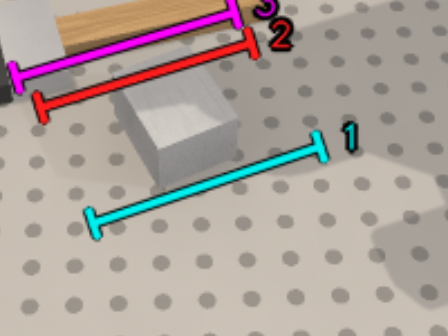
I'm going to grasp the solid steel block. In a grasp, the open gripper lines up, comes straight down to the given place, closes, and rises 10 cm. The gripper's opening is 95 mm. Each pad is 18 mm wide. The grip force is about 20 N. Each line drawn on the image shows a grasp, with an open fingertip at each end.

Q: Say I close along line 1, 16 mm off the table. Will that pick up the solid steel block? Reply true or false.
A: false
